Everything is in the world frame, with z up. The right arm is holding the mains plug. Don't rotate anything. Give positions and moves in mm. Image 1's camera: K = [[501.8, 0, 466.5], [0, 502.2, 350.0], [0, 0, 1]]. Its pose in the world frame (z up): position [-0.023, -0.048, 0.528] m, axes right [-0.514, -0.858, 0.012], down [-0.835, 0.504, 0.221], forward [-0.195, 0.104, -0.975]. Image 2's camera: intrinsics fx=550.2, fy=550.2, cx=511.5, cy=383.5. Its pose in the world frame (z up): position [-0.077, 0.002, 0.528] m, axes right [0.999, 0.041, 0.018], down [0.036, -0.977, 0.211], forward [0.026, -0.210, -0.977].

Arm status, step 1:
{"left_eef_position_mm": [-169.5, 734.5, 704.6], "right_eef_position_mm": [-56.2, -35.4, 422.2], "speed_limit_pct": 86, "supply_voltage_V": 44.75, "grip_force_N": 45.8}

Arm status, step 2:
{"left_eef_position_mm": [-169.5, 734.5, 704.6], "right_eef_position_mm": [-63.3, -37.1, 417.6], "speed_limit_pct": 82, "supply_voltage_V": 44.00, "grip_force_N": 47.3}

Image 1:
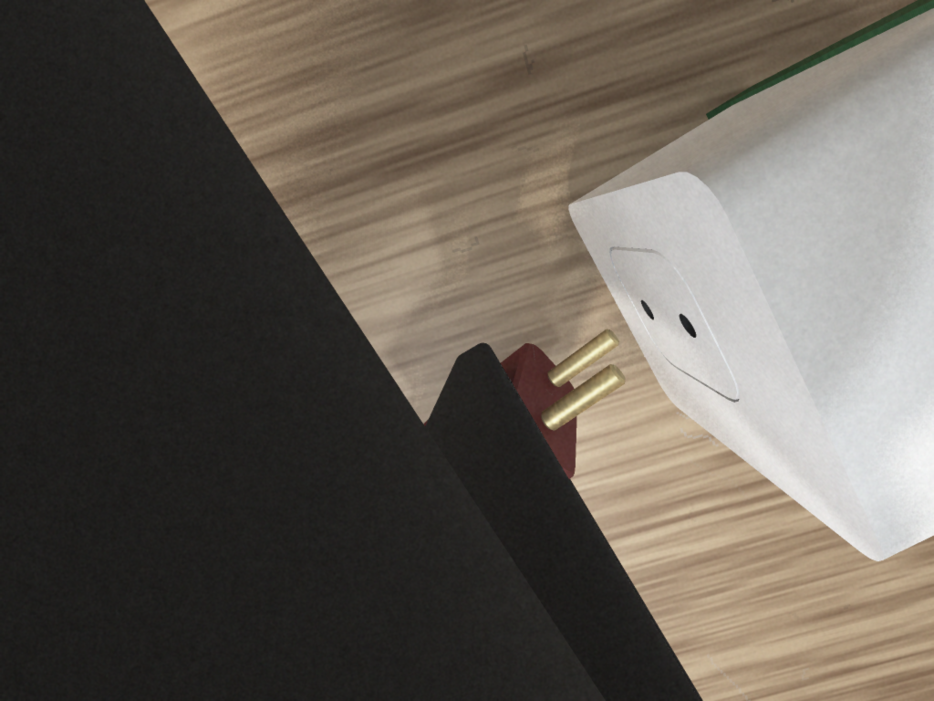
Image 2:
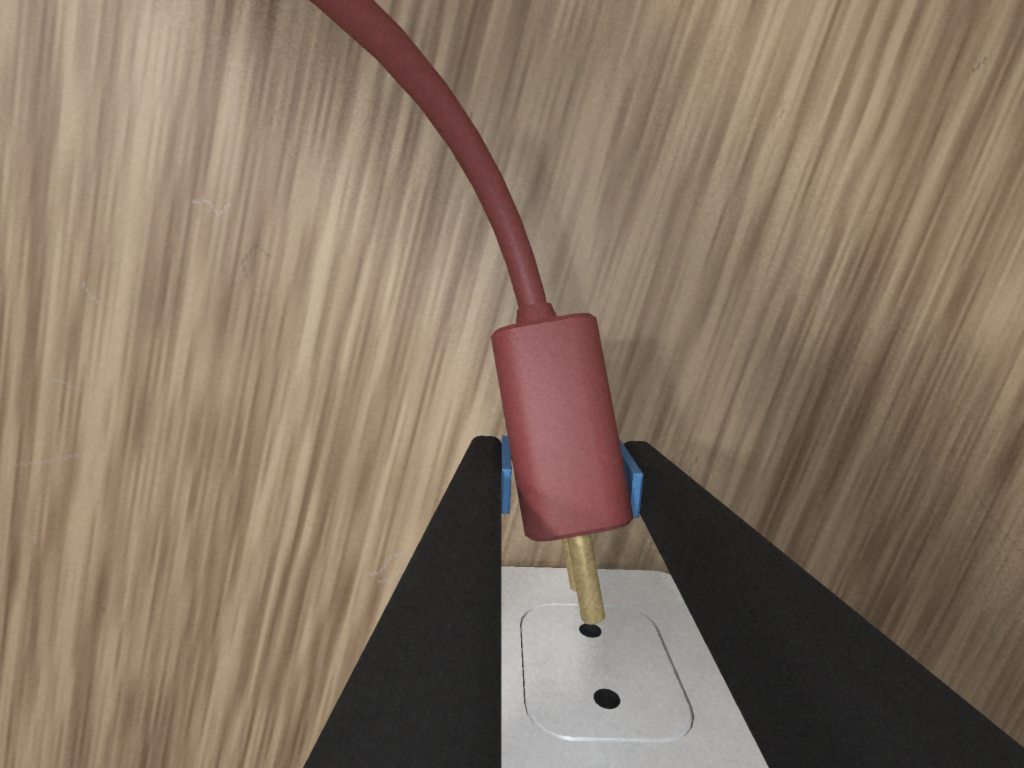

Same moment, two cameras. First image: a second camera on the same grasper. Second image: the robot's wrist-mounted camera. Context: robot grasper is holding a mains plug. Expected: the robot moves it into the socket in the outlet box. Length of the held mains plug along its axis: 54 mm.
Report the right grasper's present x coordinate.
-63.3 mm
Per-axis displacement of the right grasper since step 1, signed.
[-7.1, -1.7, -4.6]
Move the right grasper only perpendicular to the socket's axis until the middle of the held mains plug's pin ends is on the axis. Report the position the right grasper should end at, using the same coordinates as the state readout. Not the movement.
[-60.8, -37.1, 420.7]
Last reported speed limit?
82%
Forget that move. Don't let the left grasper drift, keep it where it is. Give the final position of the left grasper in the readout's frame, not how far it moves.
[-169.5, 734.5, 704.6]
